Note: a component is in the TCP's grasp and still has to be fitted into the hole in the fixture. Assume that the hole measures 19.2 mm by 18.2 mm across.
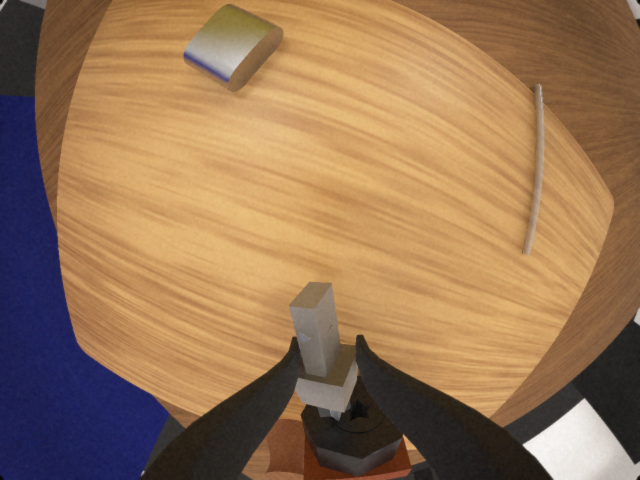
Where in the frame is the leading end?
(334, 409)
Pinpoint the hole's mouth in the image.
(358, 409)
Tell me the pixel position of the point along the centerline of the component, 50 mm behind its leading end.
(322, 353)
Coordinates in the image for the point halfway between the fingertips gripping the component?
(327, 348)
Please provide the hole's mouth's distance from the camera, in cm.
16.7 cm
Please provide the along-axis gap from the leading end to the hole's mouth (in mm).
6.7 mm
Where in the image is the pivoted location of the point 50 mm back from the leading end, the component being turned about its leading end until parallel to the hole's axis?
(332, 353)
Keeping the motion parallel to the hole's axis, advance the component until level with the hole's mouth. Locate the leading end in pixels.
(334, 415)
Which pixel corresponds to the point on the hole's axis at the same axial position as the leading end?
(358, 404)
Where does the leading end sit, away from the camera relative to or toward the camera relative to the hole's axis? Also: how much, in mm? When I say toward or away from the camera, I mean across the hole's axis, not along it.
toward, 4.3 mm
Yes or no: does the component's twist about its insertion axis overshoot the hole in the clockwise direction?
Yes
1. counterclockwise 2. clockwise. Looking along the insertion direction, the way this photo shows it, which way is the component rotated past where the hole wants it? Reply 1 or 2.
2
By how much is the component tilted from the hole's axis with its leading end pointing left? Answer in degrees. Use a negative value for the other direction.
-5
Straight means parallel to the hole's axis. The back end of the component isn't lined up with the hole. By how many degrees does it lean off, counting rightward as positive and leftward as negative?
-5°
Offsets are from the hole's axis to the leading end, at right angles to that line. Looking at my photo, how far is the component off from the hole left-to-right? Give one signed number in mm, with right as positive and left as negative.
-14.6 mm
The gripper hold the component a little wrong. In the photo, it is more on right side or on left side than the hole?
Left side
